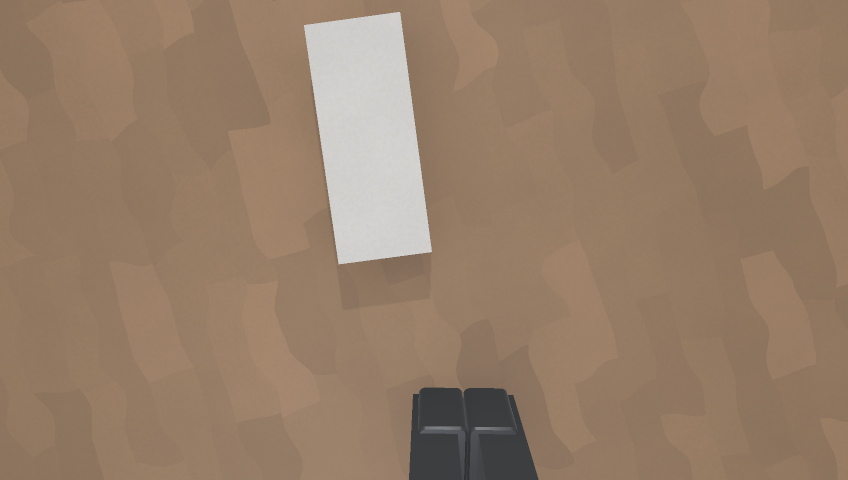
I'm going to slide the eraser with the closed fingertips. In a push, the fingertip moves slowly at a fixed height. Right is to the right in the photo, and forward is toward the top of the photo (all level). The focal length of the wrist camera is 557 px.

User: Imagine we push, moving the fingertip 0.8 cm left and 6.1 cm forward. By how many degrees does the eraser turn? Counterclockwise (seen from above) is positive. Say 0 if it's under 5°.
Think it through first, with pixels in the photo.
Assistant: The push goes from (462, 420) to (432, 186).
In the photo, it goes mostly up.
The center of mass is at (371, 142).
The push's line passes right of the center of mass.
Pushing up, right of the center of mass, turns it counterclockwise.
Answer: 10
